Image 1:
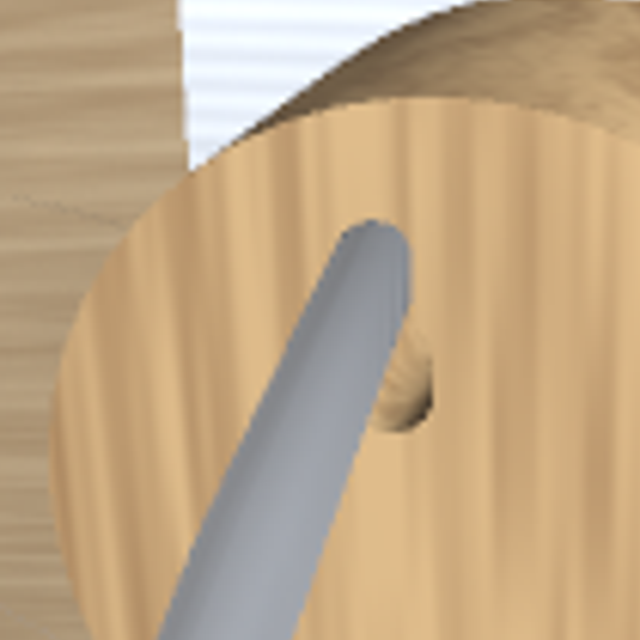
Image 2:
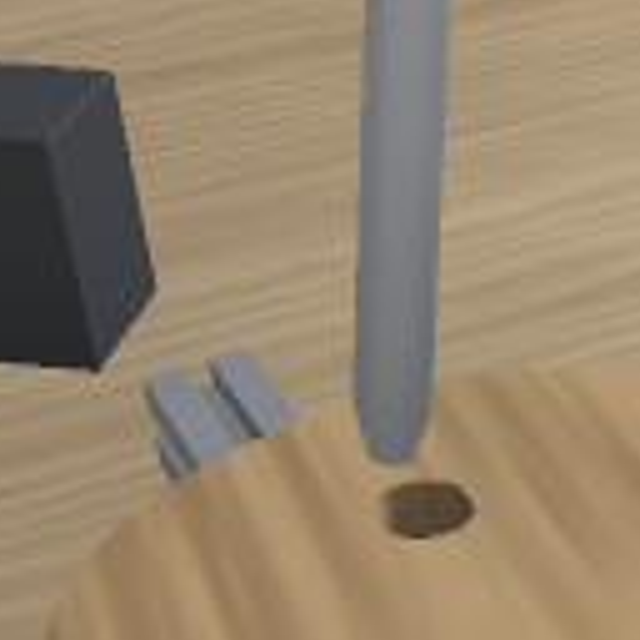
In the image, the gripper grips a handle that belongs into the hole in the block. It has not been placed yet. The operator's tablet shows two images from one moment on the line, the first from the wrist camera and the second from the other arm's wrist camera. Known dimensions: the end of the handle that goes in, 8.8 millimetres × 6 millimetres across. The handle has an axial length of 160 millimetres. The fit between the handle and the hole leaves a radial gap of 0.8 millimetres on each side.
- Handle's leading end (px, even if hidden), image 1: (379,258)
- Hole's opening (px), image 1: (387,374)
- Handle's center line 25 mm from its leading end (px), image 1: (334,366)
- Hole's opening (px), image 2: (423,508)
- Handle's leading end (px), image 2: (389,454)
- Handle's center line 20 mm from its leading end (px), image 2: (399,222)
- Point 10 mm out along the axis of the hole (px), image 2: (406,395)
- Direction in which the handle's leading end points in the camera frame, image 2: [-0.10, 0.90, 0.41]
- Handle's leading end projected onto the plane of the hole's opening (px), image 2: (390,459)
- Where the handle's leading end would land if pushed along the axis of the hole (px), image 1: (381,256)
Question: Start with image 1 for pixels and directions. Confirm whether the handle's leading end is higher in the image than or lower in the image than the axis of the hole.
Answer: Higher
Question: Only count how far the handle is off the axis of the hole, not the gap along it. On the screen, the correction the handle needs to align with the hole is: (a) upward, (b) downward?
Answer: (b) downward
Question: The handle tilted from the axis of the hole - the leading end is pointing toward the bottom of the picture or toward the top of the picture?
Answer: Down
